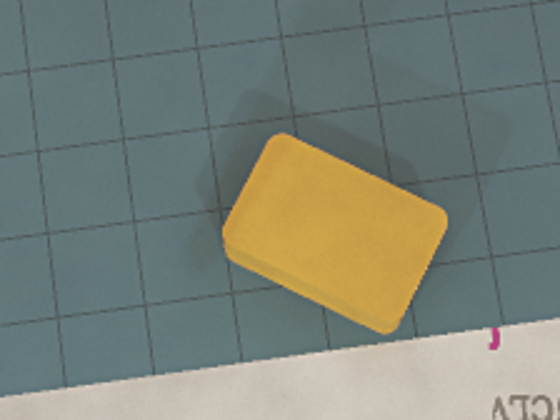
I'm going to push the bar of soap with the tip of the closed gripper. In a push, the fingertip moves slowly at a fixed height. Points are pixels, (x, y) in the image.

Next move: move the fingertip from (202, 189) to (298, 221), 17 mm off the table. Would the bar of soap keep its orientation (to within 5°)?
Yes
